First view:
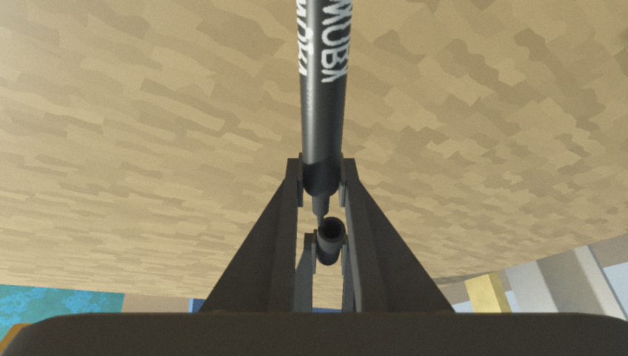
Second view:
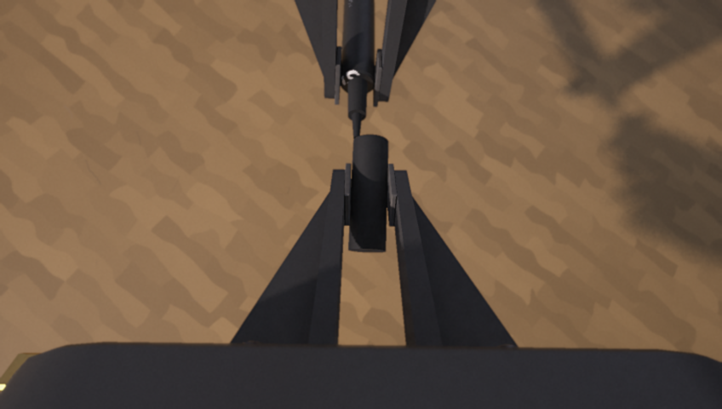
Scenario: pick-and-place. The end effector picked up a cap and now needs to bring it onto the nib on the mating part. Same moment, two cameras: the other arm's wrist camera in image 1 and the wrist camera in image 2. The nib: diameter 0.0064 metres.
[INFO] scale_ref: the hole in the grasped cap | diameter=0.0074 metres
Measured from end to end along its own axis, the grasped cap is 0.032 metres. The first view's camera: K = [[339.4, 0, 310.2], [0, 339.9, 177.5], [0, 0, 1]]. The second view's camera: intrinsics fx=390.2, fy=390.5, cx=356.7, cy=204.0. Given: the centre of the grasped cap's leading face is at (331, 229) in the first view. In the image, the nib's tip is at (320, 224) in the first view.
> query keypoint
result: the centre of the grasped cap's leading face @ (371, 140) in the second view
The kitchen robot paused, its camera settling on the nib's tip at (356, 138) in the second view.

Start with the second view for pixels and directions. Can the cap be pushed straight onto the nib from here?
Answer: No. Tilt the cap's tail end 14.2 degrees towards the camera, pivoting on its leading end. Shift the cap 0.0043 m left and 0.0009 m away from the camera. Then slide it straight on.
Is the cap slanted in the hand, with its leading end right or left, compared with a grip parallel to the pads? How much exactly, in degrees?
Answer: right, 1.7 degrees
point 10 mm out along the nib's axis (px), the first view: (319, 239)
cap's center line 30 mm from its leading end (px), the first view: (327, 252)
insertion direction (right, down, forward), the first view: [-0.01, -0.68, -0.73]
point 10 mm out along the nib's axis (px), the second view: (355, 167)
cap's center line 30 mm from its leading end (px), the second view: (367, 243)
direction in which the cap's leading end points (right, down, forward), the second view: [0.04, -0.97, 0.22]
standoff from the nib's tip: 0.0016 m
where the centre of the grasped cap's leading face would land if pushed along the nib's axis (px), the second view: (371, 136)
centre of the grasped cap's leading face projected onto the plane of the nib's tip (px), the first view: (331, 226)
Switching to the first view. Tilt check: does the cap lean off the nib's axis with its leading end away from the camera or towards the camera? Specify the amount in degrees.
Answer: towards, 14.2 degrees
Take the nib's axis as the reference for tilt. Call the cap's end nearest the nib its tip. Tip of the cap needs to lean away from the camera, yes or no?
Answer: Yes
